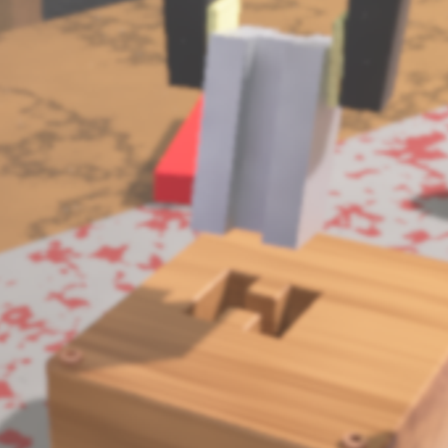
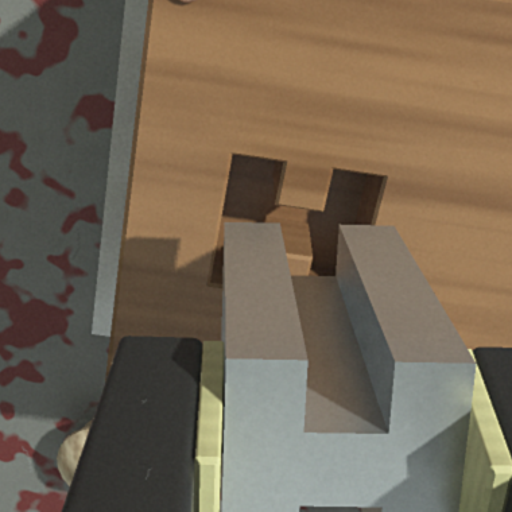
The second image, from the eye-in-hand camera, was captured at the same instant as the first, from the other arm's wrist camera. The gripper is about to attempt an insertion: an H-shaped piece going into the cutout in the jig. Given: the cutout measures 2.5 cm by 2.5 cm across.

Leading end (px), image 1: (258, 228)
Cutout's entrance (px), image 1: (252, 301)
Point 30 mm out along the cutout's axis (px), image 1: (258, 184)
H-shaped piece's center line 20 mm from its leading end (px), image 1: (269, 141)
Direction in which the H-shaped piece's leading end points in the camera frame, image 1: [-0.09, 0.92, 0.37]
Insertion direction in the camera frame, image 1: [0.00, 0.85, 0.53]
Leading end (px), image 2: (305, 302)
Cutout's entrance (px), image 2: (294, 233)
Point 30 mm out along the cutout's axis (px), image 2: (304, 343)
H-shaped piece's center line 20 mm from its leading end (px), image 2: (319, 366)
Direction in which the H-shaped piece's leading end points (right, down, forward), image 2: [-0.01, -0.28, 0.96]
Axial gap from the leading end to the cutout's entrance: 19.5 mm
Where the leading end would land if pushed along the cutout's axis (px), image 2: (298, 235)
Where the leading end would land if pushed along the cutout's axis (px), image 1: (254, 303)
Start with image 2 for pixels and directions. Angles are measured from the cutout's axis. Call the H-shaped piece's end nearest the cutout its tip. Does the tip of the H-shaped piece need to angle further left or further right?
Further right
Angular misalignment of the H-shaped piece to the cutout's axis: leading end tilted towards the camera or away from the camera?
Away
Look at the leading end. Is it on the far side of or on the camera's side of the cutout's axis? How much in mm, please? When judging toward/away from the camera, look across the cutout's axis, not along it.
0.6 mm to the far side
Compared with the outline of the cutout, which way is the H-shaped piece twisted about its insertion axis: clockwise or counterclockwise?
It's twisted counterclockwise.
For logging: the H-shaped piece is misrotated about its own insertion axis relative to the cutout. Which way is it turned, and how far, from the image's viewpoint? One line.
counterclockwise 7 degrees
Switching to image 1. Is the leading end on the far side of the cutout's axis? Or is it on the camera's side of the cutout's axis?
Camera's side
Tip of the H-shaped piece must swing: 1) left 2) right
2
